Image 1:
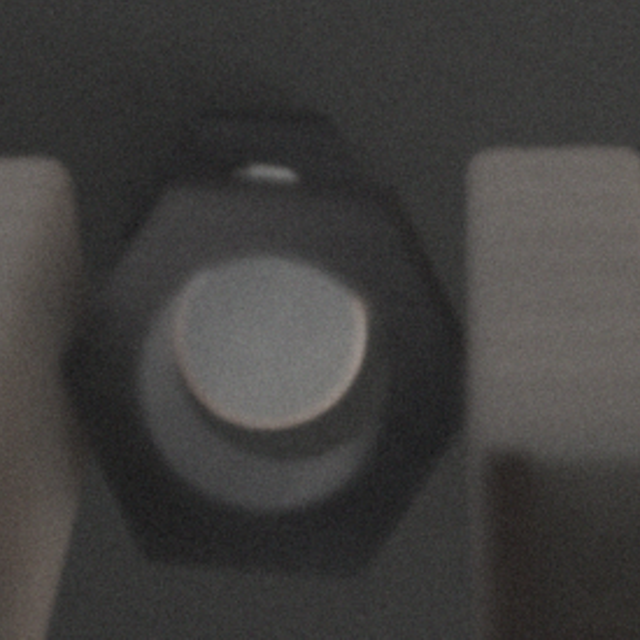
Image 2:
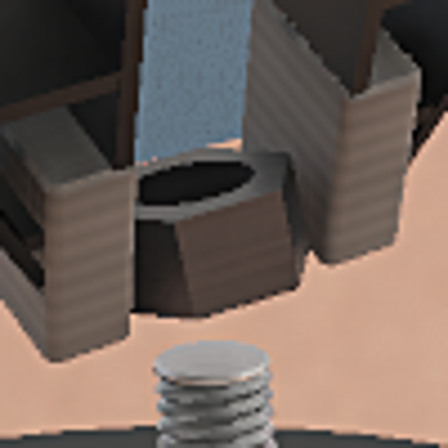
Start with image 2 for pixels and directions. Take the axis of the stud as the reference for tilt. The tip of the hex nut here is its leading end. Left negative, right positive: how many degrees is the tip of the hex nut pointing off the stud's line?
8.2°
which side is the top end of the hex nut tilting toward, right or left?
left
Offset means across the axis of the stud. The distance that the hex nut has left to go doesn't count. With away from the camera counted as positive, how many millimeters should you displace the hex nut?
-0.8 mm
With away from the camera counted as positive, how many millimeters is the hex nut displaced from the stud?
0.8 mm
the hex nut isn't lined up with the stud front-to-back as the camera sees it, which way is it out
back, away from the camera
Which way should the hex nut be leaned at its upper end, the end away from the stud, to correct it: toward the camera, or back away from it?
Back away from it
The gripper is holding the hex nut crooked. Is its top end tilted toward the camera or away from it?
toward
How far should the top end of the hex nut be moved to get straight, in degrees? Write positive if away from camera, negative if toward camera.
+1.8°
